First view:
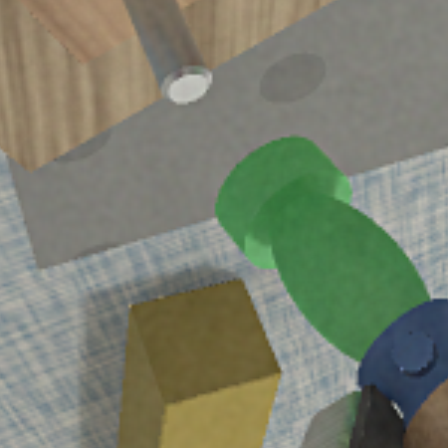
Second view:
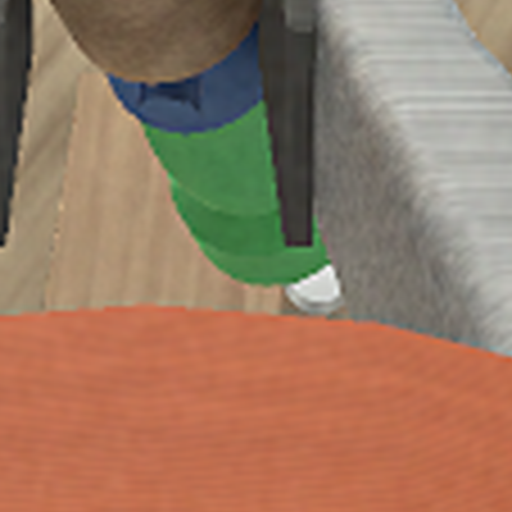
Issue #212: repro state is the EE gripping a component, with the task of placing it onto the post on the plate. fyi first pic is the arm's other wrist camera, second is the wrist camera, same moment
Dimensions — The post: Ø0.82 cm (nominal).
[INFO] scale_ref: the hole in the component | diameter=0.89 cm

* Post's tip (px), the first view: (188,88)
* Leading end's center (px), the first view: (268,184)
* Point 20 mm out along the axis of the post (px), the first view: (230,183)
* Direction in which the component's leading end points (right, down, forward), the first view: [-0.62, -0.59, 0.51]
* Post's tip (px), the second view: (318,272)
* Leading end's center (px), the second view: (274,196)
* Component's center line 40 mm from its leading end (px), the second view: (178,10)
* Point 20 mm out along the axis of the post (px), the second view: (326,205)
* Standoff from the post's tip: 24.5 mm
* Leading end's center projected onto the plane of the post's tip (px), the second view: (269,279)
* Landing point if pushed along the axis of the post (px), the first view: (214,67)
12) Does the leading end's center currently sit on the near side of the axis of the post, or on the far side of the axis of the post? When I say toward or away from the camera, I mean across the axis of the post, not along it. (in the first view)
Near side
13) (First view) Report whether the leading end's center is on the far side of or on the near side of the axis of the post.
Near side
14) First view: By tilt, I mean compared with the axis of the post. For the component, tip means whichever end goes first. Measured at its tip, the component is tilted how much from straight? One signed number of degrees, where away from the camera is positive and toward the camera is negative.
+2°
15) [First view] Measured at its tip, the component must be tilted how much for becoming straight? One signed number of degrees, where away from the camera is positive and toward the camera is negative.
-2°
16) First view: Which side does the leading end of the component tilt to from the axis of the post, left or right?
Left
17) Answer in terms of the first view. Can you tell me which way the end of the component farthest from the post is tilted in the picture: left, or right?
Right
